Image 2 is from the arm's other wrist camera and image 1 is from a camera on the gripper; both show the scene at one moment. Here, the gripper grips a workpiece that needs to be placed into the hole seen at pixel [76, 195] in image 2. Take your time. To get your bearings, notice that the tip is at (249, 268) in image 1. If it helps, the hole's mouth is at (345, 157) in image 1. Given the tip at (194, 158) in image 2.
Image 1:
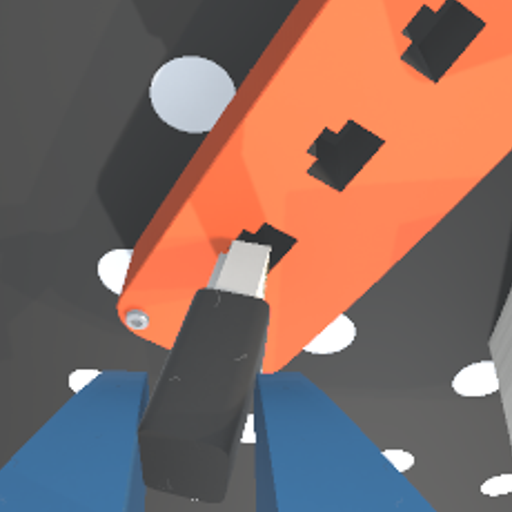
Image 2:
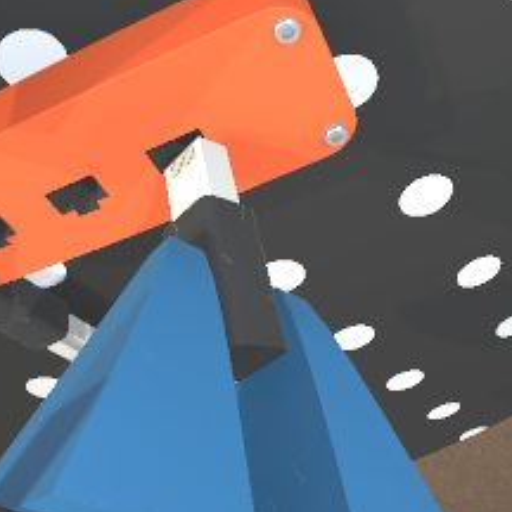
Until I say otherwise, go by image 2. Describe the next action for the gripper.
Tilt the workpiece's back end 5 degrees left and 8 degrees toward the camera, pivoting on its tip. Roll it 28 degrees clockwise, as seen from its back end. Shift the workpiece 24.3 mm left and 12.5 mm away from the camera. Then slide it straight in.
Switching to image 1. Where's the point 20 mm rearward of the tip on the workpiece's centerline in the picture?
(223, 345)
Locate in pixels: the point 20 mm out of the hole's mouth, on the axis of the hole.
(355, 237)
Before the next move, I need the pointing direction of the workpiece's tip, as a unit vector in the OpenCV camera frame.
[0.26, -0.60, 0.76]
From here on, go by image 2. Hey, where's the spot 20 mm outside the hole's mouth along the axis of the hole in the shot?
(71, 269)
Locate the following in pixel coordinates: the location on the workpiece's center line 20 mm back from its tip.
(211, 243)
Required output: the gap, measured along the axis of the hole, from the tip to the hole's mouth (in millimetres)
2.4
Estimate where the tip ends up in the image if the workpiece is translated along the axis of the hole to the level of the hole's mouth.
(193, 150)
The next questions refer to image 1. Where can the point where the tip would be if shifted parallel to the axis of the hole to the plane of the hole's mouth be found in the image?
(250, 259)
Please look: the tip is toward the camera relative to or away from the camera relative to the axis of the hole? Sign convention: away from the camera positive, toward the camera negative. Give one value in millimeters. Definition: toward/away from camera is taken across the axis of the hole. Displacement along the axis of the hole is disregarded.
22.0
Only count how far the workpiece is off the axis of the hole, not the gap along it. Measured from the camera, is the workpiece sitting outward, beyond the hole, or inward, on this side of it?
Outward
